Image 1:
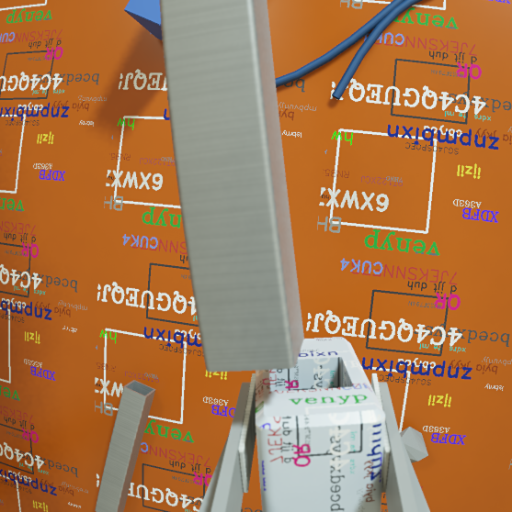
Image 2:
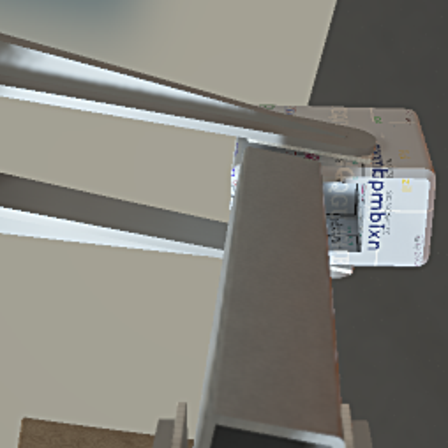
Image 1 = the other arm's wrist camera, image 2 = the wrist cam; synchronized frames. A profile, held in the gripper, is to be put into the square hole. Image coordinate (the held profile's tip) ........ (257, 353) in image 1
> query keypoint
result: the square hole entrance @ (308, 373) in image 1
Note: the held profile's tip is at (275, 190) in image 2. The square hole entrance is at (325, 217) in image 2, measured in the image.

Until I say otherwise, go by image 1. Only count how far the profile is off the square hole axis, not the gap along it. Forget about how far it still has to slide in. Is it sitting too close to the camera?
Yes
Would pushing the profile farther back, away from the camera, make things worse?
No
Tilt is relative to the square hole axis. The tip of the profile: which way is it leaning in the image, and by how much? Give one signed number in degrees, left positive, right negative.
-5°
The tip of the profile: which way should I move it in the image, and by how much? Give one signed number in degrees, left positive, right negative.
5°
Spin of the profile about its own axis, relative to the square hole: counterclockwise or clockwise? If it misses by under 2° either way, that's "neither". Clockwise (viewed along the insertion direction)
Clockwise
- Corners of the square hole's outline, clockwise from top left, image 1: (268, 360), (341, 356), (353, 386), (270, 391)
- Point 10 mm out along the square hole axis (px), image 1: (307, 337)
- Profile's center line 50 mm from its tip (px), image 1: (229, 134)
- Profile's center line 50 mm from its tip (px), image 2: (271, 272)
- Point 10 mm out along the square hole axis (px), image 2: (326, 234)
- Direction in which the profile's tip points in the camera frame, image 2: [0.04, -0.31, 0.95]
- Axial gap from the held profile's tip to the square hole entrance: 11.5 mm
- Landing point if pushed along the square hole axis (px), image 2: (276, 172)
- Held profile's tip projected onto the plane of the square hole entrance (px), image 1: (260, 397)
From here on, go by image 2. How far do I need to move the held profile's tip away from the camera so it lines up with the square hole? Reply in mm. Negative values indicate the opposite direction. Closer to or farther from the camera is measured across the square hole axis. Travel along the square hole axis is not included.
13.4
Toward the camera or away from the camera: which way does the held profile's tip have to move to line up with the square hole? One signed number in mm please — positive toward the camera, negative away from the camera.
-13.4
